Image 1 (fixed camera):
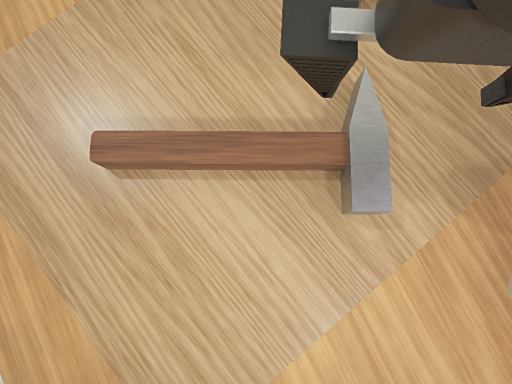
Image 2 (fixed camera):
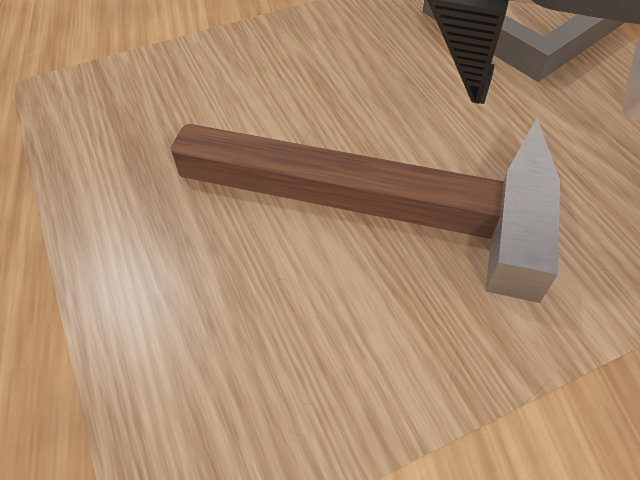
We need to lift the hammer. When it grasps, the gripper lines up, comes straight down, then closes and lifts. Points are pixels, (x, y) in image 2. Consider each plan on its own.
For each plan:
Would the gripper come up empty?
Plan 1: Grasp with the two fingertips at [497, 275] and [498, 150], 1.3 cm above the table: Yes.
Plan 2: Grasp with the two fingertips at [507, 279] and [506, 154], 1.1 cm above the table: Yes.
